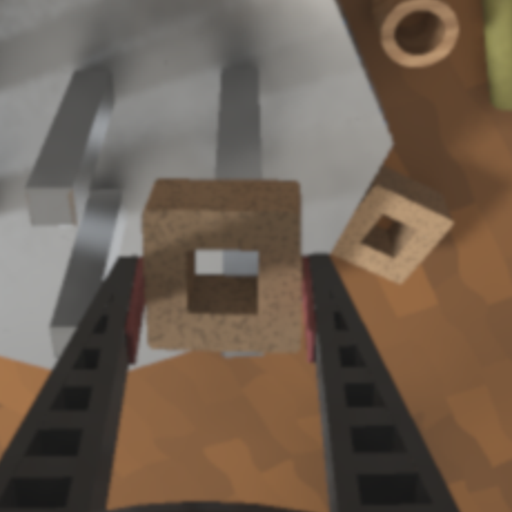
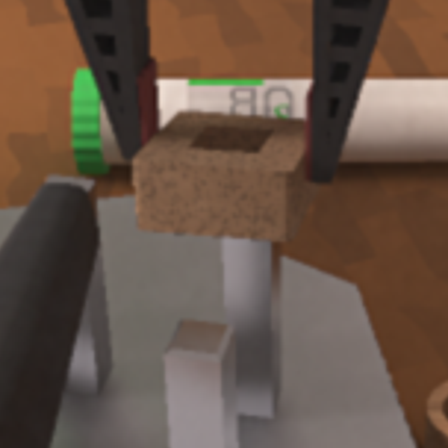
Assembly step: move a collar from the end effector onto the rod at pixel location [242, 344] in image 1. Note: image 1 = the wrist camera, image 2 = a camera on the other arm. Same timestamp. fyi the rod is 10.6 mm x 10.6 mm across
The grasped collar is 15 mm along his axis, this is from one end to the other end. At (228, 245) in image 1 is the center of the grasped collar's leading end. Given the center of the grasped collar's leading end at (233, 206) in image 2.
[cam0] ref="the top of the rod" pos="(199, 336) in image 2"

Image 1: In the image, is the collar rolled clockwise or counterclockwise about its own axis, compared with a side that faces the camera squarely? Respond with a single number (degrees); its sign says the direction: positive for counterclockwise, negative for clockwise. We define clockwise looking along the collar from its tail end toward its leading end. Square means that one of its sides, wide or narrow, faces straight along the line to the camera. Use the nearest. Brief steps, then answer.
Across its leading end, its midline runs from (156, 243) to (300, 246)
Square to the camera, that would run from (156, 234) to (299, 255)
So it's rolled about 8° counterclockwise
=> 8
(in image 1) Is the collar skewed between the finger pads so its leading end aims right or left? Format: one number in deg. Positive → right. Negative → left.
3
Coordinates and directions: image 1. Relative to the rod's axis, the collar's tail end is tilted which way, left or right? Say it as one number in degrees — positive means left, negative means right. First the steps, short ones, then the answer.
Leading end at (228, 245)
10 mm back along its center line: (224, 269)
If it were straight, that would be at (227, 277)
The difference has a component of 2.7 px left
At about 4.84 px/mm, that's 2.7 / 4.84 = 0.6 mm
Its tail end leans asin(0.6 / 10) = 3° that way, so its leading end points right
=> 3
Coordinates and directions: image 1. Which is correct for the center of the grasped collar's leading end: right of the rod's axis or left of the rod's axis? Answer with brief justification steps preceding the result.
Leading end at (228, 245), rod at (242, 344)
Gap along the axis ≈ 5.0 mm
Pushed straight on, it lands at (228, 230)
Its miss has a component of 15.5 px left
Scale that way ≈ 4.26 px/mm
Offset = 15.5 / 4.26 = 3.6 mm
=> left
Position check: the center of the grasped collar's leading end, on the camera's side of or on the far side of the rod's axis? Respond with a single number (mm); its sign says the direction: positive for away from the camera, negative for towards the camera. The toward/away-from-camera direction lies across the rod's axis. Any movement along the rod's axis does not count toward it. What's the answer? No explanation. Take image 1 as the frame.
-35.4
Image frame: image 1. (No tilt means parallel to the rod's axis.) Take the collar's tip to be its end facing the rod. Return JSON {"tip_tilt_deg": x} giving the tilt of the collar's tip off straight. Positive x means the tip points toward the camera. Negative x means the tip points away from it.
{"tip_tilt_deg": -12}
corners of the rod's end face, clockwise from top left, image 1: (224, 331), (259, 331), (259, 356), (225, 356)
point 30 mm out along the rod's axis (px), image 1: (241, 457)
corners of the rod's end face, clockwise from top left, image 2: (183, 319), (228, 324), (216, 354), (170, 348)
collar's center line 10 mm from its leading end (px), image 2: (232, 162)
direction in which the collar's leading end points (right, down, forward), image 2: [-0.05, 0.93, 0.36]
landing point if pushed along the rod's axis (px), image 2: (234, 225)
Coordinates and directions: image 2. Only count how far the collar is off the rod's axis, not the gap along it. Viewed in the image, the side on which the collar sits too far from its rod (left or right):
Right
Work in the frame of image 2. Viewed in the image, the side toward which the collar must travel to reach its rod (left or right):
Left
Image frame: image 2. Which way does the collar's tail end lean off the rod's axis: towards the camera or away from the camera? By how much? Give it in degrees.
away, 12°
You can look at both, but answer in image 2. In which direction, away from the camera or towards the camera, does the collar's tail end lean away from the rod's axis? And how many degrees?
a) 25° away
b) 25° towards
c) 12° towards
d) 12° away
d
